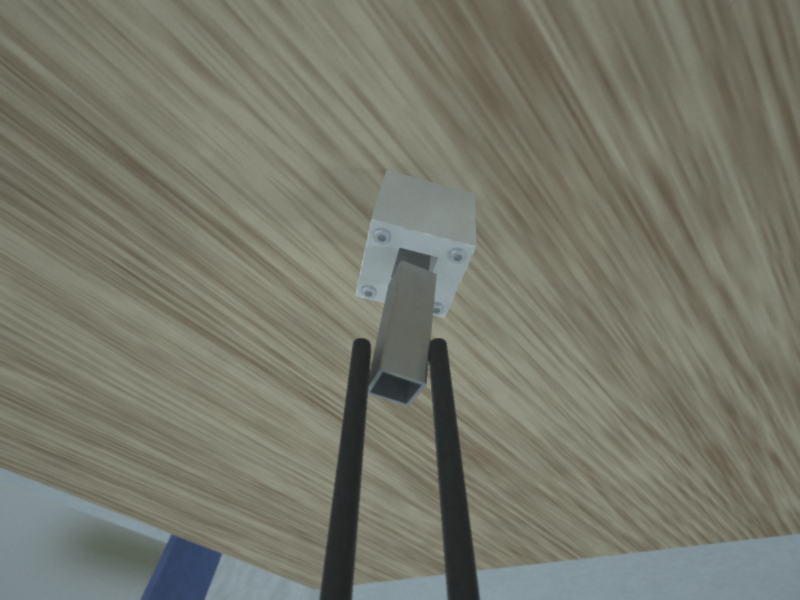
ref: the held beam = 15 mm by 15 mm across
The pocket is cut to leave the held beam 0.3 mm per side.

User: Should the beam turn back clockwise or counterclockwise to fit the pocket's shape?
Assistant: counterclockwise

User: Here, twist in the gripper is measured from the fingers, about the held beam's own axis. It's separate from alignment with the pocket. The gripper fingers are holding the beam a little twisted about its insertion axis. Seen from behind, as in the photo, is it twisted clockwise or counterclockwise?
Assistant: Clockwise

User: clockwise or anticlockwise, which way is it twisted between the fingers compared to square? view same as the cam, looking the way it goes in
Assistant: clockwise

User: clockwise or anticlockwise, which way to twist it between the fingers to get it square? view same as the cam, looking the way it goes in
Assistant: anticlockwise

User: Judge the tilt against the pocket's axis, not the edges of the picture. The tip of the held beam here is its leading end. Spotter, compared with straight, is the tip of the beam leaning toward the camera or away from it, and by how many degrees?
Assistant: Toward the camera, 2°

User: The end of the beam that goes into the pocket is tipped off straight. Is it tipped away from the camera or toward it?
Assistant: toward
